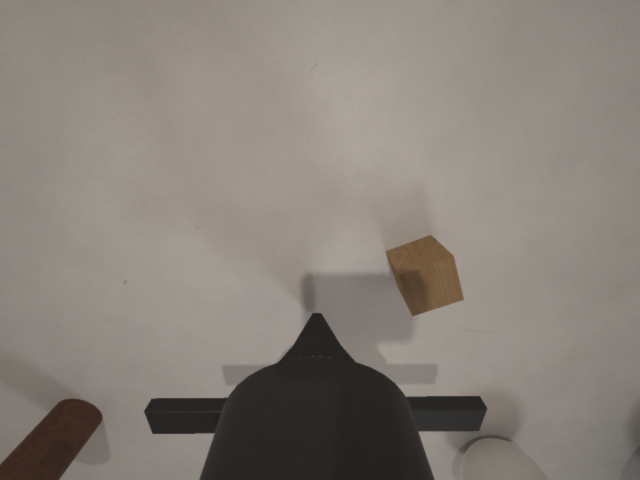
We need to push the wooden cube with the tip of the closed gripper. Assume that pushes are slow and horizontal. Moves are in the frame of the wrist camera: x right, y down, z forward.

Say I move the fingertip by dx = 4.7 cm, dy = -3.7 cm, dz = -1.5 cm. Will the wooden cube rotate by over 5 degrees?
Yes.

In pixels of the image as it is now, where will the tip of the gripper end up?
(405, 259)

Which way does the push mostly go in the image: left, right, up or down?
right
